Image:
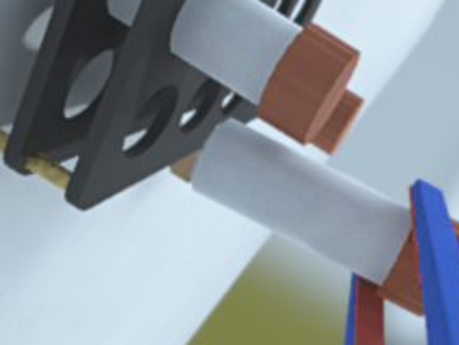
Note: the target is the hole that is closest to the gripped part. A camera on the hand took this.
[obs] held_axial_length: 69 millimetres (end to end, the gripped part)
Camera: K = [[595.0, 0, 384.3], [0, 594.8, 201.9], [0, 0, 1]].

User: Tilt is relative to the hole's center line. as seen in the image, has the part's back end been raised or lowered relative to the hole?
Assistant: it's been raised.
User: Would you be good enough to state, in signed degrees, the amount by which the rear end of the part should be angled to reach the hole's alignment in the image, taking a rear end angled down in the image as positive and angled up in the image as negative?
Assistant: +5°
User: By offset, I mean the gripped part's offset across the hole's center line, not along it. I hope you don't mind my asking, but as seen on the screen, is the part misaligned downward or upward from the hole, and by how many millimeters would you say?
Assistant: Upward, 1 mm
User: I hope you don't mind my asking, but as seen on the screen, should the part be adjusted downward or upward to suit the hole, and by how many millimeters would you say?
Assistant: Downward, 1 mm
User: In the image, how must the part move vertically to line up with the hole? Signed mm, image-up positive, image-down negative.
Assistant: -1 mm
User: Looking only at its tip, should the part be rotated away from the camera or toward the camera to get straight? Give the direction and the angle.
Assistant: Toward the camera, 3°
